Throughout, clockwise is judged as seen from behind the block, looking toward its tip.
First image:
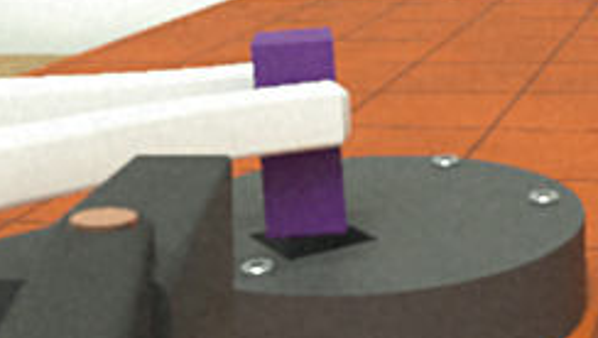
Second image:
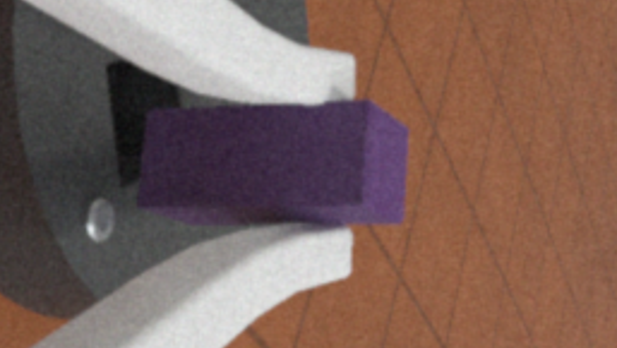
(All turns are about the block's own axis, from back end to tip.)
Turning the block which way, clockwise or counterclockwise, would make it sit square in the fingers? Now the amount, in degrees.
14 deg counterclockwise
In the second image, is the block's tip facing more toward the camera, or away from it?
away
